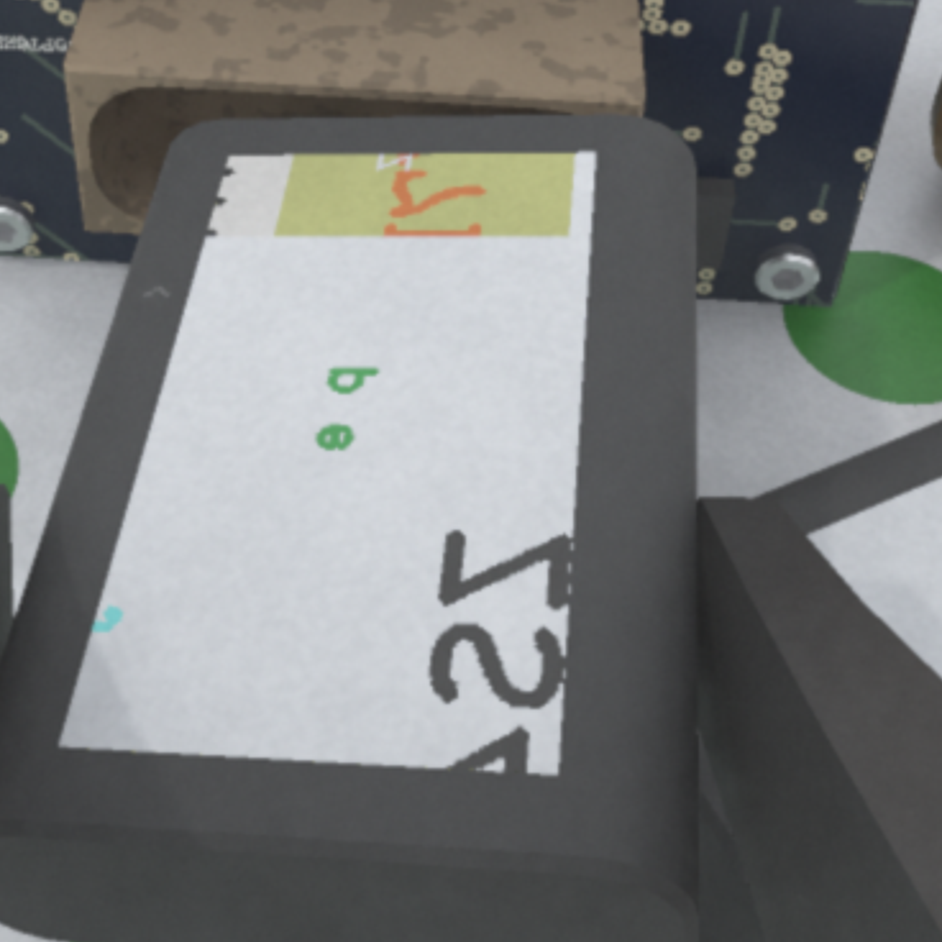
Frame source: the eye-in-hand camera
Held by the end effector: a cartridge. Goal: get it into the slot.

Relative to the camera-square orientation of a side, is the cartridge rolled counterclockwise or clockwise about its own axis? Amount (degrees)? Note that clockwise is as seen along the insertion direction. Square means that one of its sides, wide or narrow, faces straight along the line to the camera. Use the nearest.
counterclockwise, 13°

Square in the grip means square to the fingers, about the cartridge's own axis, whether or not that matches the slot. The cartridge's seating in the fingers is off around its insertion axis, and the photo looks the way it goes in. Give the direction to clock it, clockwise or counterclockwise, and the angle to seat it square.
clockwise, 9°

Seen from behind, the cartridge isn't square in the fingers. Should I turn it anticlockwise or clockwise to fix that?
clockwise

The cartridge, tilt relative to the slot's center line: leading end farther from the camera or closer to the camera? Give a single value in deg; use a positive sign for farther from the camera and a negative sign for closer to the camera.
-2

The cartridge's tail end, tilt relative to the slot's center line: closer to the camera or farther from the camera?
farther

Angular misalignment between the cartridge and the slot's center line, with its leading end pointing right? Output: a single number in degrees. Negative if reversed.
+4

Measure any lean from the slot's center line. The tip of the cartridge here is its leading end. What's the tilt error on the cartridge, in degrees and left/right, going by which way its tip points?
4° right

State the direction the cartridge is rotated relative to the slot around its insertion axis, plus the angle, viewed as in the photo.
counterclockwise, 8°

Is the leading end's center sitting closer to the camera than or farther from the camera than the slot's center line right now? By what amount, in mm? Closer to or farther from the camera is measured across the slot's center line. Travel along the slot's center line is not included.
closer, 2.6 mm

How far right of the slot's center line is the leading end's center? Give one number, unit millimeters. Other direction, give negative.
+6.2
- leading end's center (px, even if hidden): [427, 180]
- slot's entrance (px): [351, 170]
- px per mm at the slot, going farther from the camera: 9.1
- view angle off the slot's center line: 42°
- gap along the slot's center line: 3.2 mm
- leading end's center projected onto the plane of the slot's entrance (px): [428, 154]
